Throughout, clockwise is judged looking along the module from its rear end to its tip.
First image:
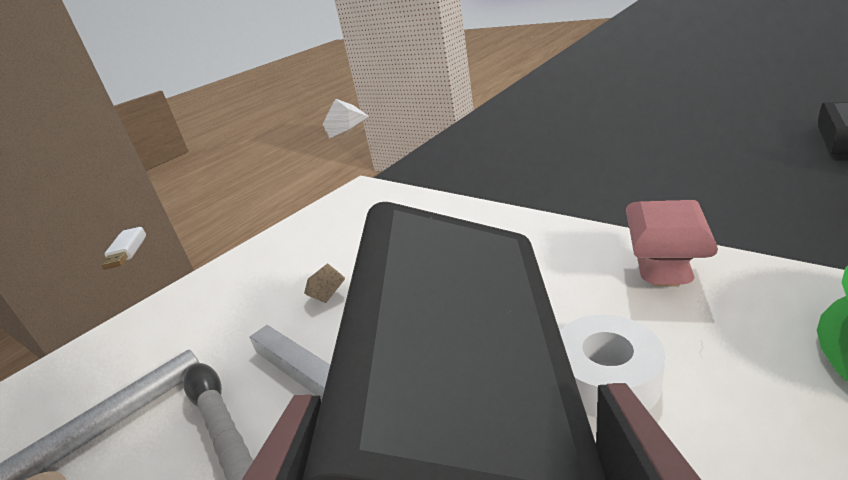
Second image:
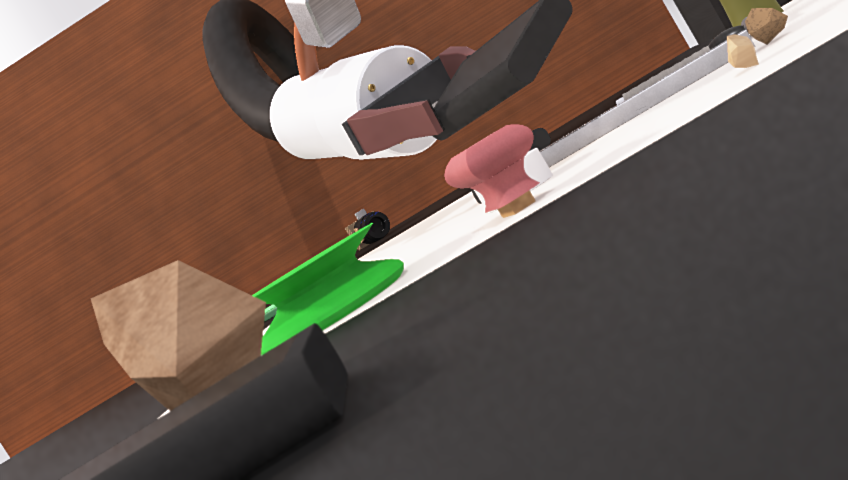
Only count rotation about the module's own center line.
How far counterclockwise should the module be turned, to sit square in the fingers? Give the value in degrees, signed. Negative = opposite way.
+19
